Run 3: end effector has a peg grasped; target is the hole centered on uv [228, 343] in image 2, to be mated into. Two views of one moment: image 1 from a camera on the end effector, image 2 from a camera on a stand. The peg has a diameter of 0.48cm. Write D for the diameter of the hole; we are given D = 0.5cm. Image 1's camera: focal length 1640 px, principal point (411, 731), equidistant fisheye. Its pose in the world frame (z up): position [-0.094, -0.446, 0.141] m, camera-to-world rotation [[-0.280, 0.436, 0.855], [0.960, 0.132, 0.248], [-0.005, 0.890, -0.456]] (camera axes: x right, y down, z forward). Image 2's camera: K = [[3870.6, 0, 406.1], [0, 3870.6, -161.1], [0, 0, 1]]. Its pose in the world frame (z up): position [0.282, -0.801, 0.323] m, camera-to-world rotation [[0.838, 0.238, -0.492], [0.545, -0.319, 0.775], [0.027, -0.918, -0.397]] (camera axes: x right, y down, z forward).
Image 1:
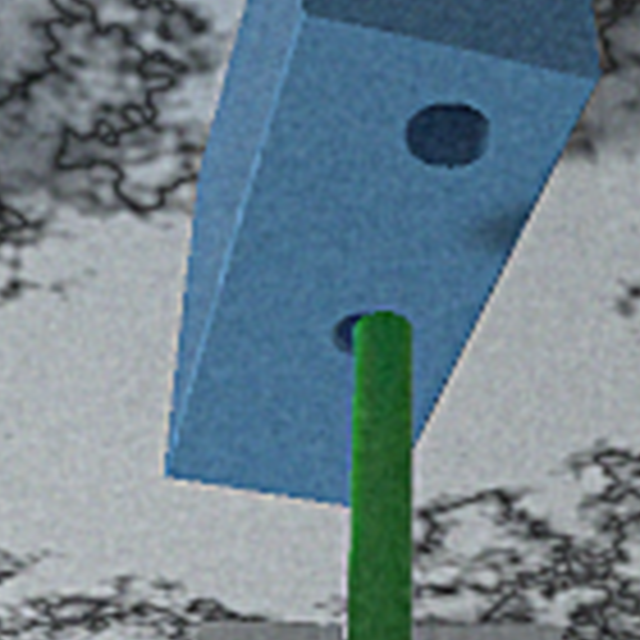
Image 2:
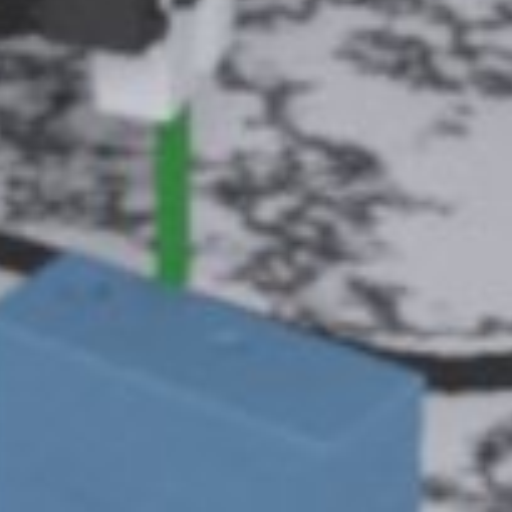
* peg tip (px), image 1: (384, 330)
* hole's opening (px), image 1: (364, 335)
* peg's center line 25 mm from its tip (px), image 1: (380, 588)
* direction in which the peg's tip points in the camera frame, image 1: [0.00, -0.89, 0.46]
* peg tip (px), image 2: (172, 280)
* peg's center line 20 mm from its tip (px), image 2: (172, 153)
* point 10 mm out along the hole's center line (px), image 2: (228, 280)
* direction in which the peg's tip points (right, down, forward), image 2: [-0.03, 0.92, 0.40]
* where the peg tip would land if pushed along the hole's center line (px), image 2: (172, 325)
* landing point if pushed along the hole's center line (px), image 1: (385, 266)
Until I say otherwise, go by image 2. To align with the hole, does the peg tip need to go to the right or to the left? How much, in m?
right, 0.0078 m
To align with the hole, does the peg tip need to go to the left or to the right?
right
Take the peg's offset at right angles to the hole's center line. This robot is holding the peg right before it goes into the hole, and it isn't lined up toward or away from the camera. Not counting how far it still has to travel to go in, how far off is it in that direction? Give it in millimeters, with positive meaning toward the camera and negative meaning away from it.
-4.8 mm
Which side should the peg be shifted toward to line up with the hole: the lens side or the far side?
the lens side
